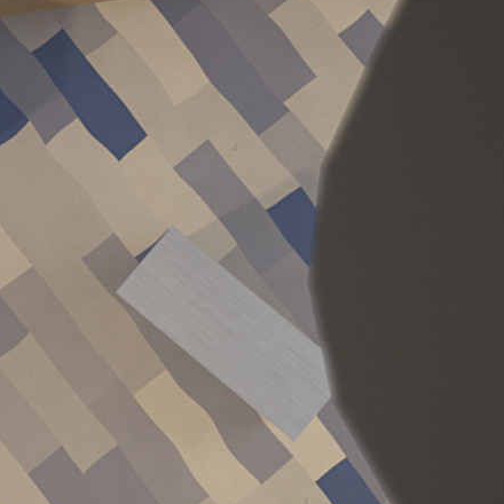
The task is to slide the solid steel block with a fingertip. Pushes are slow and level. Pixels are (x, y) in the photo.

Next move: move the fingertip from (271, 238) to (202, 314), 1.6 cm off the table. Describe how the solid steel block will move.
It slides, and turns counterclockwise by about 30° (seen from above).
